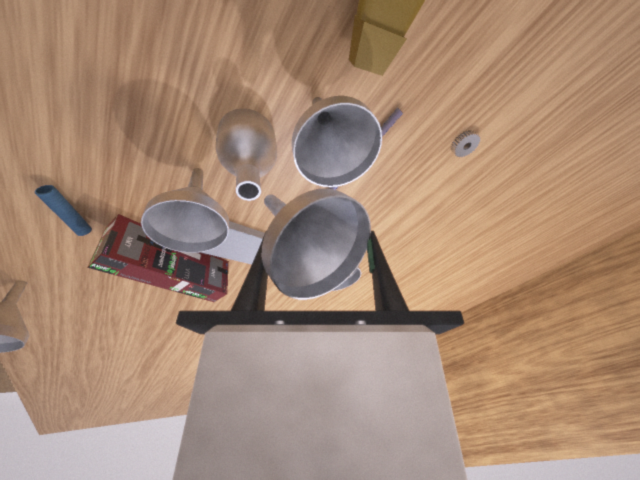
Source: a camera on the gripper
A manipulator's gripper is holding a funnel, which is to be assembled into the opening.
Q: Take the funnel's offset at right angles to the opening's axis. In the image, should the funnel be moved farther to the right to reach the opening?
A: No
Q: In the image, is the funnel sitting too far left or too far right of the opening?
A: Right
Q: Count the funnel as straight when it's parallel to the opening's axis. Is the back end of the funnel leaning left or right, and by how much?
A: Right, 18°
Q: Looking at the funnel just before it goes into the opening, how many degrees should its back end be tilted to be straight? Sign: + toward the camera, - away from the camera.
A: -19°
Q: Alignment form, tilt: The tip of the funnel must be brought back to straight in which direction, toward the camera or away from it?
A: The tip must be brought back 19° toward the camera.
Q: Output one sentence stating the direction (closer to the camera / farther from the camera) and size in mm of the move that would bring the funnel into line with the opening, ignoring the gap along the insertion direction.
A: Move it 4.4 mm closer to the camera.
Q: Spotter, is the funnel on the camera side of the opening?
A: No
